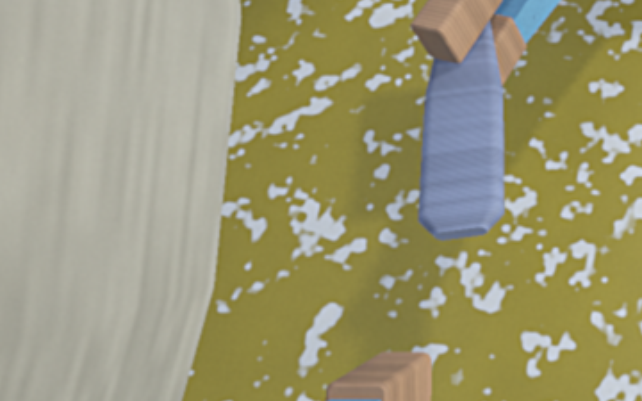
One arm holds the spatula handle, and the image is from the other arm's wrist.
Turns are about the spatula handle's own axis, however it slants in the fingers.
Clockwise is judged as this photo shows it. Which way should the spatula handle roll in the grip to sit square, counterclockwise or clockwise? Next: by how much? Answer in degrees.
9° counterclockwise
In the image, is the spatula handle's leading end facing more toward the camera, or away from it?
Toward
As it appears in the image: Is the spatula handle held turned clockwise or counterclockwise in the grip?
Clockwise
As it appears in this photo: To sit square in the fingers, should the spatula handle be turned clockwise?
No
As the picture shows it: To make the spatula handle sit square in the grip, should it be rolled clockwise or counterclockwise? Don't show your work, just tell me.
Counterclockwise
